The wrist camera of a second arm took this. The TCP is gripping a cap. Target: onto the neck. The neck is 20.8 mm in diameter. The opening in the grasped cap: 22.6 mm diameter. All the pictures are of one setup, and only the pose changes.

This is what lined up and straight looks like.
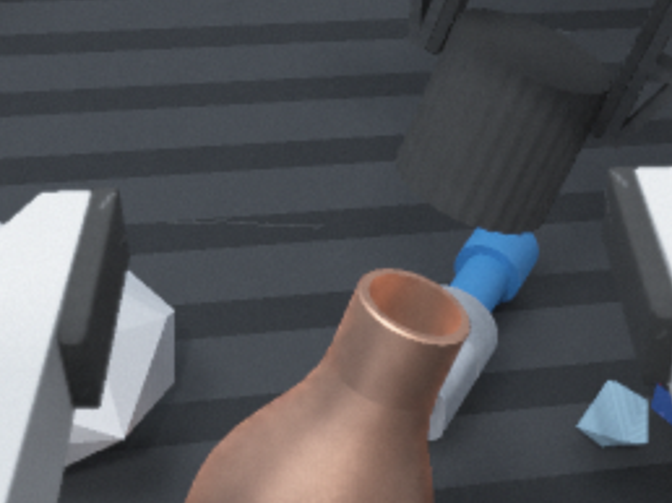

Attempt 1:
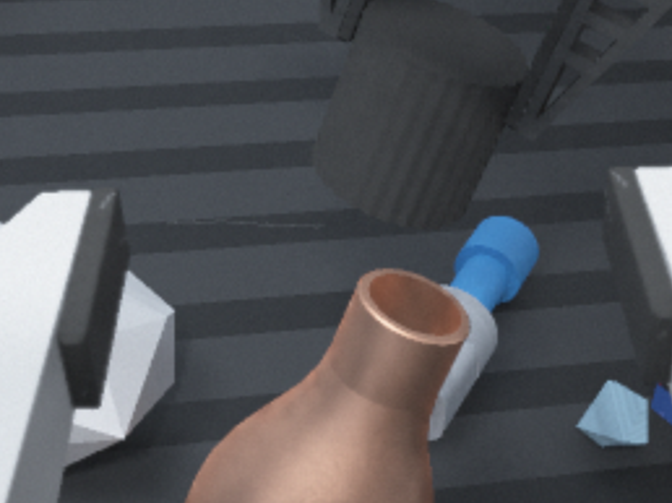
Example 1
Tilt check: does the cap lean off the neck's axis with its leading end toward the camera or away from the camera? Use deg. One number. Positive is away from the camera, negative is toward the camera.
4

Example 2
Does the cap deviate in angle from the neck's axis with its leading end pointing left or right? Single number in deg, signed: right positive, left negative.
1

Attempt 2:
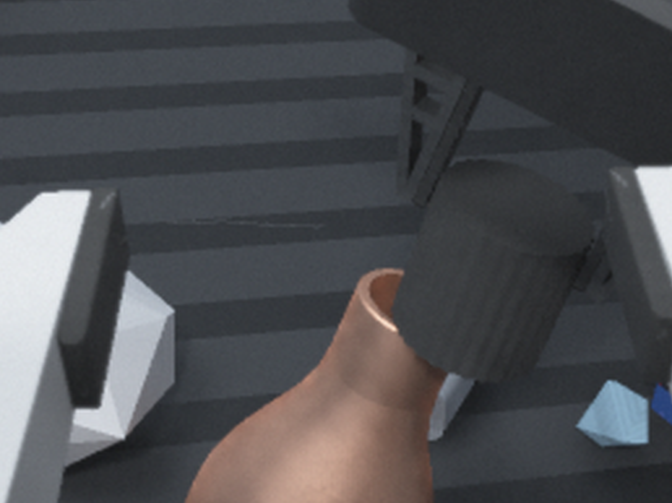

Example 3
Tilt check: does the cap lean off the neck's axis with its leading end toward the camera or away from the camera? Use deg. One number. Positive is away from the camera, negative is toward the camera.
5

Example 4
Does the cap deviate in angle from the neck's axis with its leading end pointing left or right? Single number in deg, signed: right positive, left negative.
3

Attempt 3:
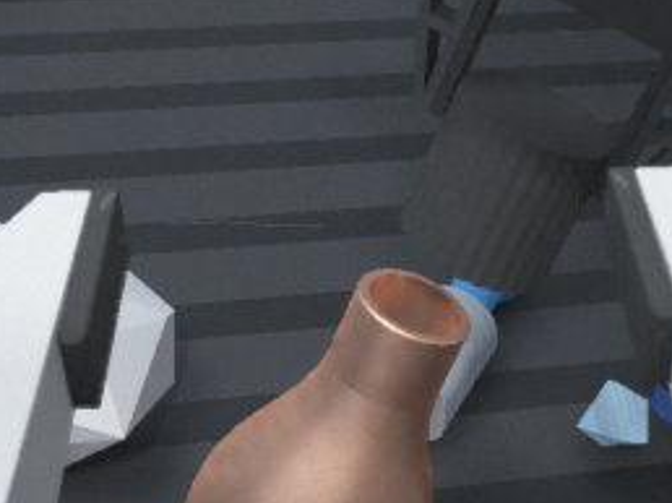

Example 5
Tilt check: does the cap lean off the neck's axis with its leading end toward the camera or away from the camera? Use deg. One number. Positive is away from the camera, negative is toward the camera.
0

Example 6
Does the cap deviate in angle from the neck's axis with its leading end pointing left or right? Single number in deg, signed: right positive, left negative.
0

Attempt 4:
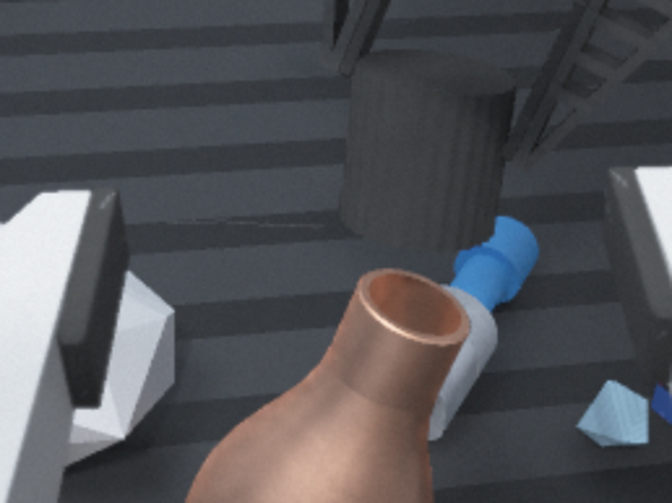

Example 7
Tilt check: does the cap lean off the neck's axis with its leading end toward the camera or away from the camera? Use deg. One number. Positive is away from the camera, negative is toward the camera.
-4

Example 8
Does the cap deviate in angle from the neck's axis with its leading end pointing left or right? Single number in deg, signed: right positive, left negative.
16

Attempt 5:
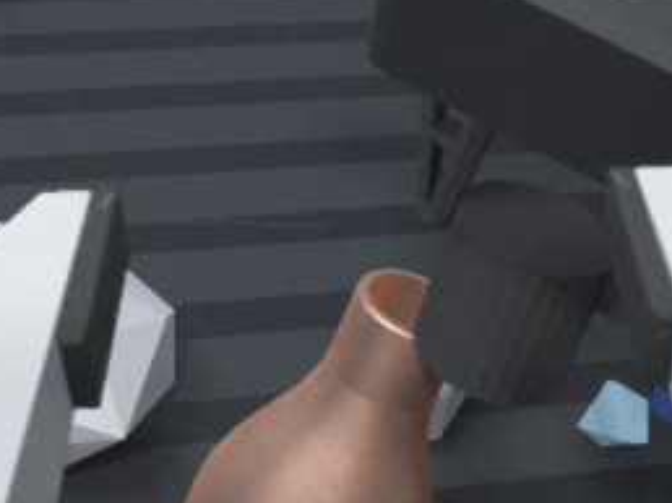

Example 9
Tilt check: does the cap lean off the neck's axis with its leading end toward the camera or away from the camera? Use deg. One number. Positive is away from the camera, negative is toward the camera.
5

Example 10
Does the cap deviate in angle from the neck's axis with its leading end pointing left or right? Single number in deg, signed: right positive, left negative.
5
